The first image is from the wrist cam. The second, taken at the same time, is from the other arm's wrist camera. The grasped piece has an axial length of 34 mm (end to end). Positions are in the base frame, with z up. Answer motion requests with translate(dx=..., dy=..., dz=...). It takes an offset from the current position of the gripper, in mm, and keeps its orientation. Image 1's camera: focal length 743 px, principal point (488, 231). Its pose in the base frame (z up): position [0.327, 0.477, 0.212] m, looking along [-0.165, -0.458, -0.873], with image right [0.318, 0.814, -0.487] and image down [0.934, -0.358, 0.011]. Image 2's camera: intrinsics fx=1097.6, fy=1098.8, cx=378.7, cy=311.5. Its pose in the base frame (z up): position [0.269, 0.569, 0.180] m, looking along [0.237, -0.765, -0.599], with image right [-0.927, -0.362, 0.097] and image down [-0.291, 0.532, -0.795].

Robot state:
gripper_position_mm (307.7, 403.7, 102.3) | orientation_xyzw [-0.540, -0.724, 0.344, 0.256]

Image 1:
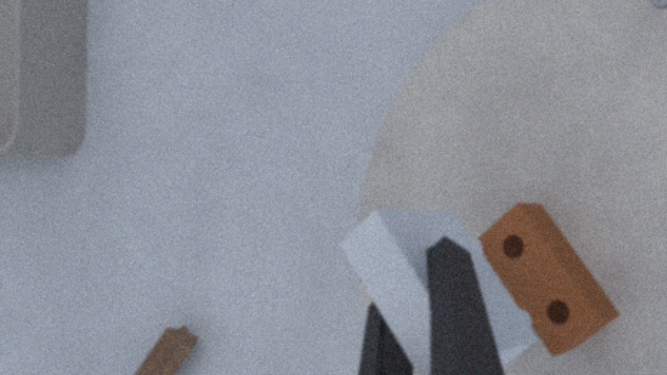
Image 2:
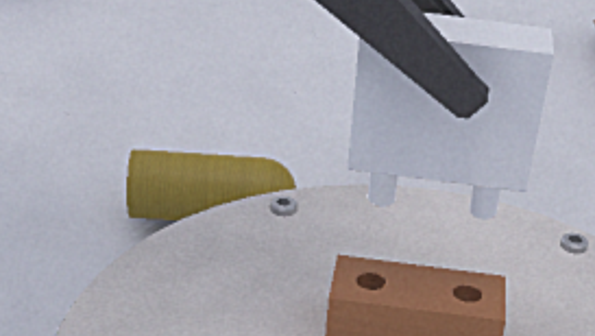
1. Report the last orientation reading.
[-0.540, -0.724, 0.344, 0.256]
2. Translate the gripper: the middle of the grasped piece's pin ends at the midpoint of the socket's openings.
translate(dx=0.1, dy=0.3, dz=-17.3)
